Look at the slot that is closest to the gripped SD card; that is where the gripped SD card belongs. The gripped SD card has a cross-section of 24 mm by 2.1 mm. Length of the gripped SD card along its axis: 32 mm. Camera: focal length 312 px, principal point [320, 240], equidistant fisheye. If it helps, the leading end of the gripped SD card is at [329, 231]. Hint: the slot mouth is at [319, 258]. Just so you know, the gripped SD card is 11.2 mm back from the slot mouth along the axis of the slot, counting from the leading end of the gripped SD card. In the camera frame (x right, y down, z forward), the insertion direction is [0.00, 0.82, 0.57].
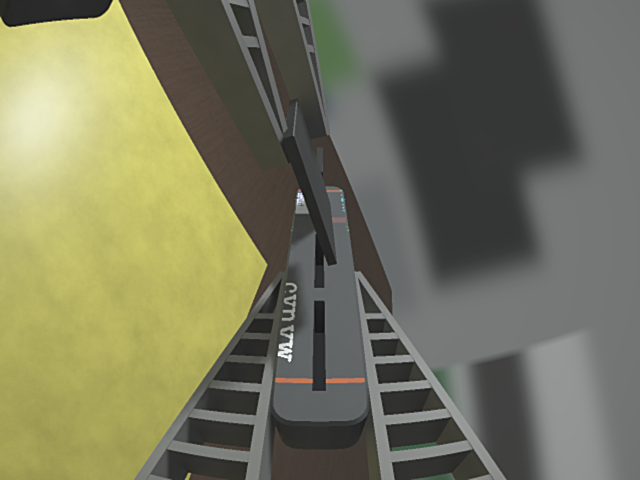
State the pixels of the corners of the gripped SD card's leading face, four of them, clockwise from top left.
[323, 205], [330, 203], [337, 264], [328, 266]

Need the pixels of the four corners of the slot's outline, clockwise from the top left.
[315, 234], [323, 234], [324, 287], [314, 287]

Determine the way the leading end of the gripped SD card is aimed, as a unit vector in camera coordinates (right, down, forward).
[0.26, 0.72, 0.65]

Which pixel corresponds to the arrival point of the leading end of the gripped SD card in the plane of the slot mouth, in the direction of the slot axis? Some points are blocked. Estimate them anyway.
[328, 265]

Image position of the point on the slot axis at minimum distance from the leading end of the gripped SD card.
[319, 224]

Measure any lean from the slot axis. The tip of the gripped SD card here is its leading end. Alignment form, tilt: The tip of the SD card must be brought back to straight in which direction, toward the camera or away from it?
The tip must be brought back 7.6° toward the camera.

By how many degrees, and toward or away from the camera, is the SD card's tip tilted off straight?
7.6 degrees, away from the camera.

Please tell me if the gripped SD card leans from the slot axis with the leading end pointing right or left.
right

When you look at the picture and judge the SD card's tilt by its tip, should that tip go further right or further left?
The tip should go further left.

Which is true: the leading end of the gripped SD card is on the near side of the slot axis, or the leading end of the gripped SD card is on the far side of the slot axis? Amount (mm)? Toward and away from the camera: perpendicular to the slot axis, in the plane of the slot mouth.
near side, 3.3 mm

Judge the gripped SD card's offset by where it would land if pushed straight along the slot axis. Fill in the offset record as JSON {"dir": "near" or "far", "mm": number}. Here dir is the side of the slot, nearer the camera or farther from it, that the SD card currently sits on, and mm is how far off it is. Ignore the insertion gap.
{"dir": "near", "mm": 3.3}

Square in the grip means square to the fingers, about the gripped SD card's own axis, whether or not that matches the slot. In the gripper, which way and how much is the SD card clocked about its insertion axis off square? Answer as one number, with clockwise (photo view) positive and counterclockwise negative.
-17.0°

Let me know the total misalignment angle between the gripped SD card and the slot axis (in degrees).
16.6°
